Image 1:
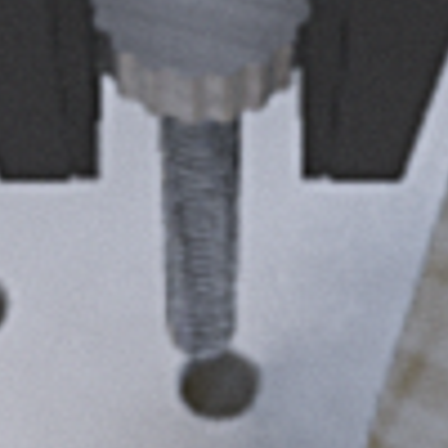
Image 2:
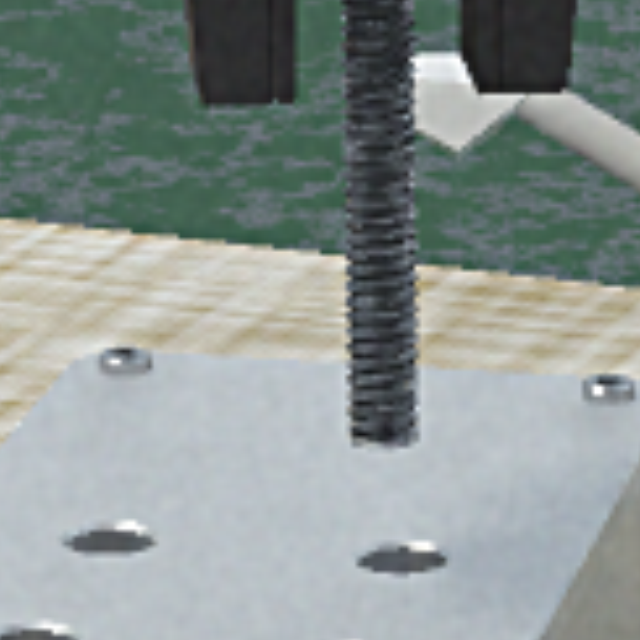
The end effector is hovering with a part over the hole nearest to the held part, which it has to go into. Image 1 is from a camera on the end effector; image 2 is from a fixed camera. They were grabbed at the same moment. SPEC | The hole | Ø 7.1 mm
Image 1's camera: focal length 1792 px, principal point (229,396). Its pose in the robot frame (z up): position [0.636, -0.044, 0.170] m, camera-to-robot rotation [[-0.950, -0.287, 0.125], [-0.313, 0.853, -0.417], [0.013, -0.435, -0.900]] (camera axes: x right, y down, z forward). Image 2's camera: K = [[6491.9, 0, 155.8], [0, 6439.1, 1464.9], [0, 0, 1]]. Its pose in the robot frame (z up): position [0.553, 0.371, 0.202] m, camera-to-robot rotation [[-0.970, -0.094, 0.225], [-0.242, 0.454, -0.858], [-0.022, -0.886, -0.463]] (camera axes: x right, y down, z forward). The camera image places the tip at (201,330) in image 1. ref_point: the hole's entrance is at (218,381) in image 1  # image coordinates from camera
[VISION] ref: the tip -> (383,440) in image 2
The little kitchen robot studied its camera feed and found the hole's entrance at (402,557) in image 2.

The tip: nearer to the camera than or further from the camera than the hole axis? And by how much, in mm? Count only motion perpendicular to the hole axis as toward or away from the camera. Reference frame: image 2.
0.2 mm nearer
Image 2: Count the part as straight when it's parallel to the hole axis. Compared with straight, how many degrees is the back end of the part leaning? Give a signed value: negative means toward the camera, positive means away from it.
+3°
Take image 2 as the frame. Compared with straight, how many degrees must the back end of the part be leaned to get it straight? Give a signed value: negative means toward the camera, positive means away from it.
-3°
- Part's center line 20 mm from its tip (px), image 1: (201,193)
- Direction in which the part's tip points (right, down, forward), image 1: [-0.01, 0.48, 0.88]
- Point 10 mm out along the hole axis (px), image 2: (401,437)
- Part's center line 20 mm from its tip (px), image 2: (380,192)
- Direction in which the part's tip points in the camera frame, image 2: [0.03, 0.91, 0.42]
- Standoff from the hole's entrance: 9.9 mm
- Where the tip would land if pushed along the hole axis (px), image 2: (383,558)
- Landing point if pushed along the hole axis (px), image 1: (201,382)
